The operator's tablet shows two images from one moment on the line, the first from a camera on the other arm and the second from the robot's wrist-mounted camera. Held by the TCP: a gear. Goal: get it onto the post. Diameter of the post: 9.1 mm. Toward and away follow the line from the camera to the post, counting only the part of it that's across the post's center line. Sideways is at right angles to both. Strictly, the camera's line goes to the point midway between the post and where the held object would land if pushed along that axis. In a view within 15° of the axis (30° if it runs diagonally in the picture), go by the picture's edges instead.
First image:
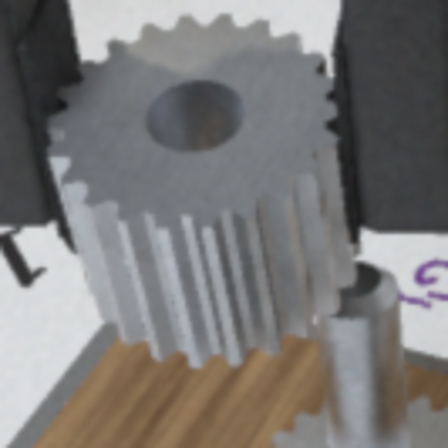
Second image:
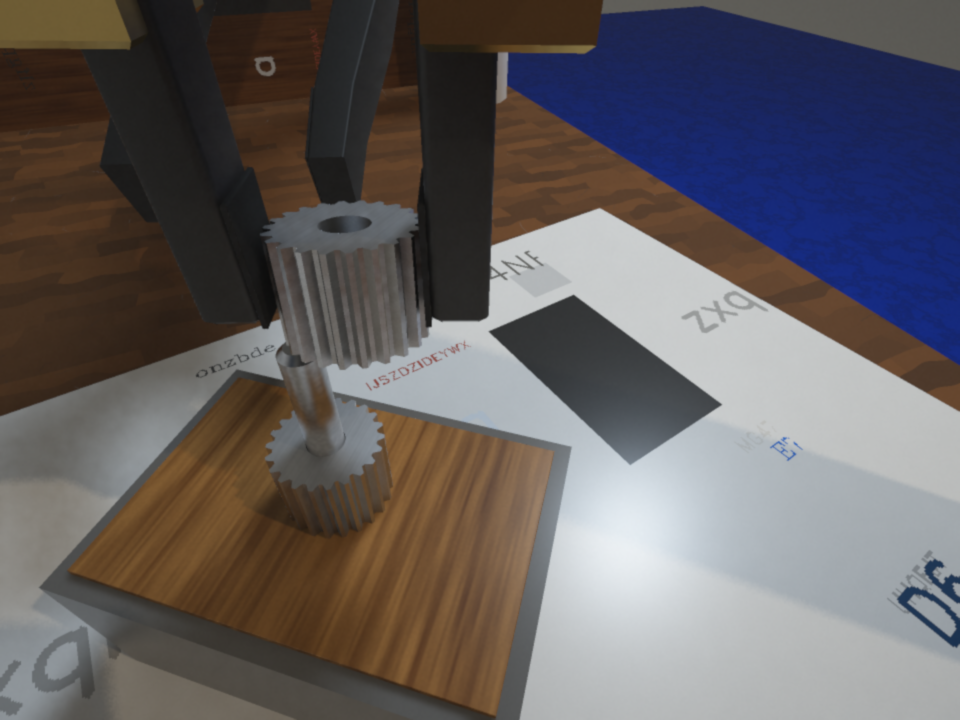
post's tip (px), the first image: [354, 279]
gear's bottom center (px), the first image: [225, 256]
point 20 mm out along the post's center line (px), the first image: [340, 130]
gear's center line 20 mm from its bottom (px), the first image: [198, 128]
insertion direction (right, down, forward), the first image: [0.02, 0.78, 0.62]
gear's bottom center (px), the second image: [360, 329]
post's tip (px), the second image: [296, 346]
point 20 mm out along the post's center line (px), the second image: [271, 262]
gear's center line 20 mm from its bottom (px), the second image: [346, 233]
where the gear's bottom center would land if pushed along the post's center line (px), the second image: [362, 342]
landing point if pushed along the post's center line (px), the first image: [228, 281]
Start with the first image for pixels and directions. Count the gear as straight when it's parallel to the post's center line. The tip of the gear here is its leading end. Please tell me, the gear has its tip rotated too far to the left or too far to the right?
Too far to the right.
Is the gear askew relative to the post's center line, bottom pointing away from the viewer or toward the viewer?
away
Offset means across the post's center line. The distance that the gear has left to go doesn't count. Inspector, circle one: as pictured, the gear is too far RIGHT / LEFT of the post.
Left
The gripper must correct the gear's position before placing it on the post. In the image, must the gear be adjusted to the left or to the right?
To the right
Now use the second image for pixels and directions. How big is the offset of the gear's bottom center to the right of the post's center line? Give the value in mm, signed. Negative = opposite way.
13
